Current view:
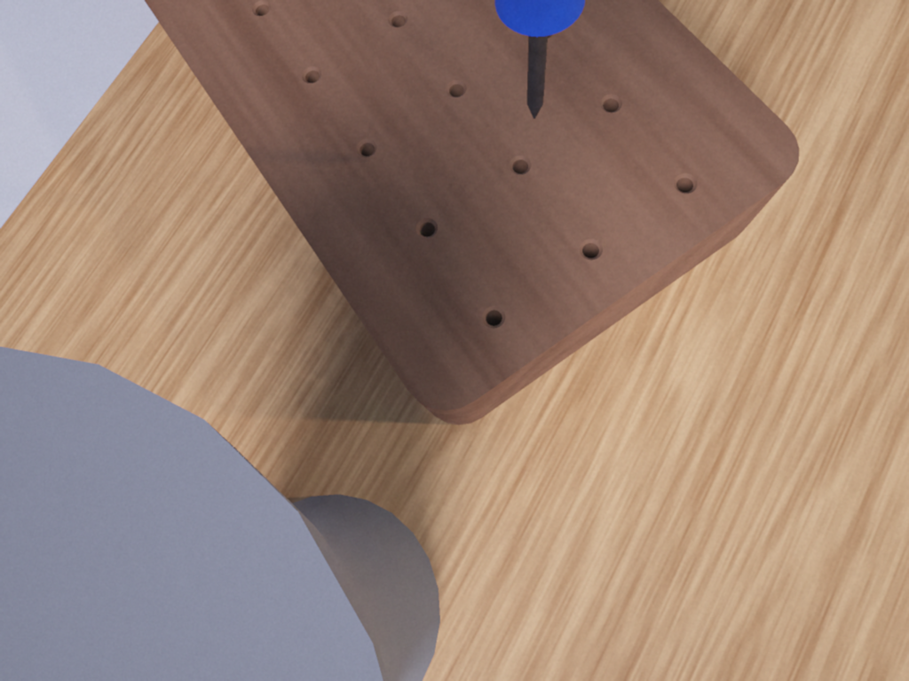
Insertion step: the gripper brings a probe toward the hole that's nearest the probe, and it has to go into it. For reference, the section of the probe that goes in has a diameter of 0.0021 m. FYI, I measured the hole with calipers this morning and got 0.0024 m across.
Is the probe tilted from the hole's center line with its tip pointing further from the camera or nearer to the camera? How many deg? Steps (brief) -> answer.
Tip at (534, 117)
10 mm back along its center line: (536, 63)
If it were straight, that would be at (536, 64)
The difference has a component of 0.7 px further from the camera
At about 7.44 px/mm, that's 0.7 / 7.44 = 0.1 mm
Its rear end leans asin(0.1 / 10) = 1° that way, so its tip points nearer to the camera
So: Nearer, 1°

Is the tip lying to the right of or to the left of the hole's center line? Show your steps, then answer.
Tip at (534, 117), hole at (520, 165)
Gap along the axis ≈ 11.8 mm
Pushed straight in, it lands at (532, 166)
Its miss has a component of 12.0 px to the right
Scale that way ≈ 6.66 px/mm
Offset = 12.0 / 6.66 = 1.8 mm
So: Right

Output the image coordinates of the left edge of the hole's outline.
(512, 165)

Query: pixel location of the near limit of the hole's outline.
(520, 172)

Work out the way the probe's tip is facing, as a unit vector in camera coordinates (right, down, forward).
[0.09, 0.26, 0.96]

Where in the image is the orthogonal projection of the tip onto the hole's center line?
(520, 116)
